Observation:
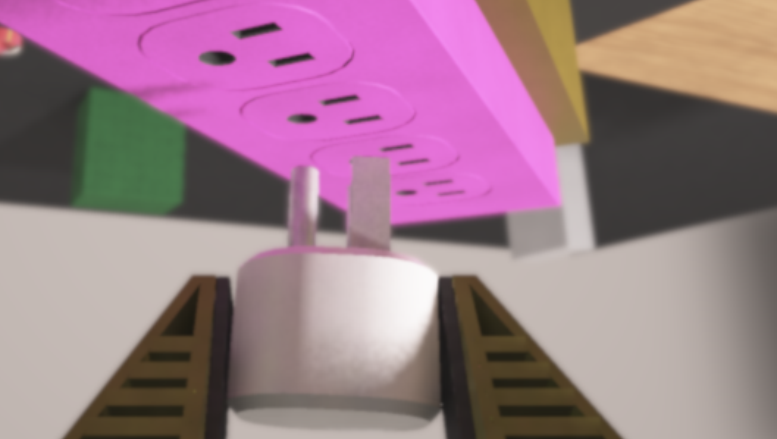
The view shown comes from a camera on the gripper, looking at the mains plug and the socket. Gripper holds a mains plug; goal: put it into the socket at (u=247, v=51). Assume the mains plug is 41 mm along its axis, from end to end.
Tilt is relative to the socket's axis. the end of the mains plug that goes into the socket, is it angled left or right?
right
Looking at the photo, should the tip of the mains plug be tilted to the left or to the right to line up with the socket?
To the left.
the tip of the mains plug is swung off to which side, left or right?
right
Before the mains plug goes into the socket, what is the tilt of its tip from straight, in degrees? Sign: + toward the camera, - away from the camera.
-7°
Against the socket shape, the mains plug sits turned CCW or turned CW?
CW
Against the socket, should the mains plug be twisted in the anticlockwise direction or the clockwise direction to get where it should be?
anticlockwise
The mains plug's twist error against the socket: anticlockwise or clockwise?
The twist error is clockwise.
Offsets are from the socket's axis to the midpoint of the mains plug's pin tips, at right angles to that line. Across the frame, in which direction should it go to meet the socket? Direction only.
left
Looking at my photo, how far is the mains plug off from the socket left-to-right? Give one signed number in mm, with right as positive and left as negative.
+15 mm
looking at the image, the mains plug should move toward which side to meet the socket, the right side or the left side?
the left side
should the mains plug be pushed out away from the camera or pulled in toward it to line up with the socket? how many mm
pulled in toward the camera, 12 mm
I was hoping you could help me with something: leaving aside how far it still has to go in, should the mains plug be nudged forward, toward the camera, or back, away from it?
forward
